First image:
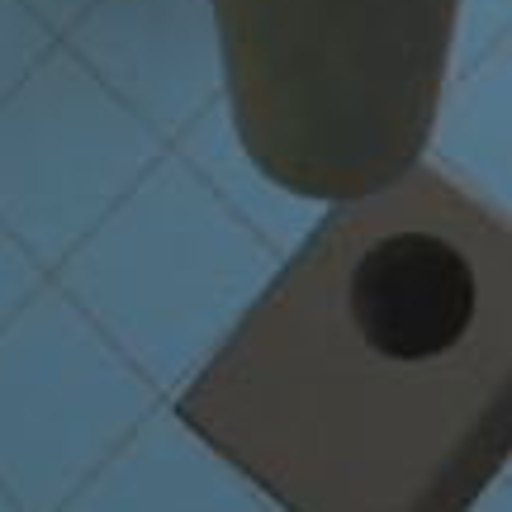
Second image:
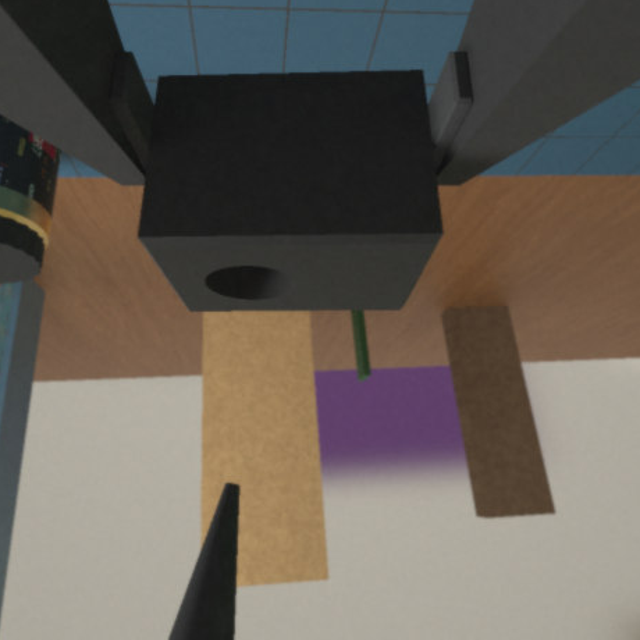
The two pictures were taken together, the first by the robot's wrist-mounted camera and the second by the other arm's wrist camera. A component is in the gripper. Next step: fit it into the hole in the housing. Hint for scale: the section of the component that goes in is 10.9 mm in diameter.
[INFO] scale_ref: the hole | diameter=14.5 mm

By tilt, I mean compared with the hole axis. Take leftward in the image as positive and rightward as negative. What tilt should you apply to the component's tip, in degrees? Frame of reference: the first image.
-13°
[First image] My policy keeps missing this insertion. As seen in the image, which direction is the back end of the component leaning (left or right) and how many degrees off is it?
Right, 13 degrees
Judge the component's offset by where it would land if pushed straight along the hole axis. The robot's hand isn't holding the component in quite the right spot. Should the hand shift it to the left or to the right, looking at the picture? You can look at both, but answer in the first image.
It should shift it to the right.
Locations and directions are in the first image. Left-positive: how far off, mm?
2 mm
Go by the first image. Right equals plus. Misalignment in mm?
-2 mm
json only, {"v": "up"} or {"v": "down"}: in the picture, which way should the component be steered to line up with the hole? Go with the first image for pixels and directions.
{"v": "down"}
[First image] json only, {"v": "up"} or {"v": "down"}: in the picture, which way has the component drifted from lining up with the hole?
{"v": "up"}
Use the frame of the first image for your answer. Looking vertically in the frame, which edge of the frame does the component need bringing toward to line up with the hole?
The bottom edge
